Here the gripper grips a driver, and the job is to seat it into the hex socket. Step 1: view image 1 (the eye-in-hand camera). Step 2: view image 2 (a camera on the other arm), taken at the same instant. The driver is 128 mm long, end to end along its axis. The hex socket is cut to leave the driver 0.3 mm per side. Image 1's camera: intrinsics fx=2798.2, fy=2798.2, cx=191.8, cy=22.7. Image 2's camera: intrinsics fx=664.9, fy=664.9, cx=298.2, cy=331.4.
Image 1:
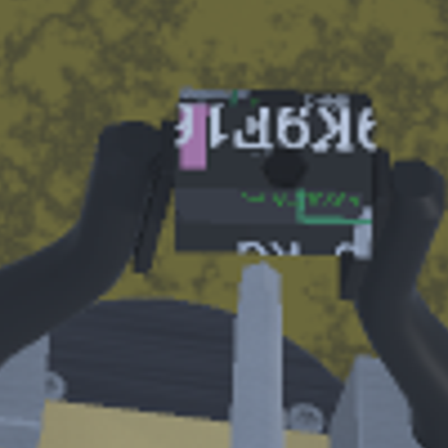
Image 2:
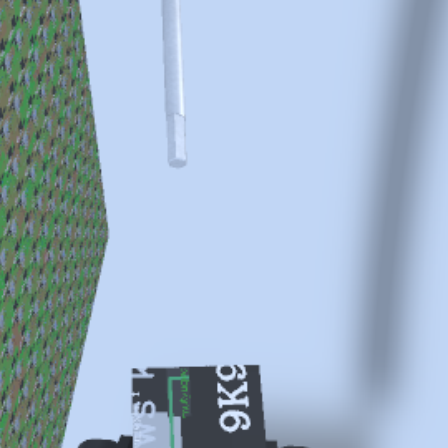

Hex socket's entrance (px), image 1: (283, 168)
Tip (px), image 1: (260, 281)
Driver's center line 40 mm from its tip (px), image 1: (257, 414)
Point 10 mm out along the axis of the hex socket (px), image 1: (284, 182)
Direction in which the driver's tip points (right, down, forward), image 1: [0.03, -0.16, 0.99]
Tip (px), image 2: (177, 163)
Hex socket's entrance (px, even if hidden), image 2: (198, 384)
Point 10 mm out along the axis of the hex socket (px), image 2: (196, 331)
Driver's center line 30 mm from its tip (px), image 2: (172, 37)
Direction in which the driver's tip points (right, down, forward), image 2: [0.09, 0.95, -0.31]
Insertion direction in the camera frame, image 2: [0.11, 0.92, -0.38]
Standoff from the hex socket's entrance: 43.3 mm
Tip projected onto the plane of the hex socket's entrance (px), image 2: (187, 376)
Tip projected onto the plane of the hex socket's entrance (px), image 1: (261, 206)

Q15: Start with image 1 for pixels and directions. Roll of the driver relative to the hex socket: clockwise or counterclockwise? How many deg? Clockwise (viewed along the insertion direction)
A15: Can't tell exactly from this view: probably between 6° counterclockwise and 35° counterclockwise. A closer look or another angle would help.

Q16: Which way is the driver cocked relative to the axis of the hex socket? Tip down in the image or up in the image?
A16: Up

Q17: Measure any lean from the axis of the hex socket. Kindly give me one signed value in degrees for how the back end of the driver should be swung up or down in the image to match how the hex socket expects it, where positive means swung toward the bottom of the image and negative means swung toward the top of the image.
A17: -4°

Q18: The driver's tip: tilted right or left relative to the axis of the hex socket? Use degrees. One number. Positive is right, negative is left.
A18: 0

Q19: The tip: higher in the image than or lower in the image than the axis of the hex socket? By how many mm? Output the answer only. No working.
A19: Lower, 4.0 mm

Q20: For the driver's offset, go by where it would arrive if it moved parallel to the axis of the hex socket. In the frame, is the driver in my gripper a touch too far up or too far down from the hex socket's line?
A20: down

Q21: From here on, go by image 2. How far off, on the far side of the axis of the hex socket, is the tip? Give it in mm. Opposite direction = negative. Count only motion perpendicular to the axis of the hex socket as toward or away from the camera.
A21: -4.3

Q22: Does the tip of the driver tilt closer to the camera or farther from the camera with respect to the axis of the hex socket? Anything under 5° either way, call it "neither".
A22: neither

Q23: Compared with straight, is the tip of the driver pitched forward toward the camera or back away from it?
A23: The tip is pitched back away from the camera.
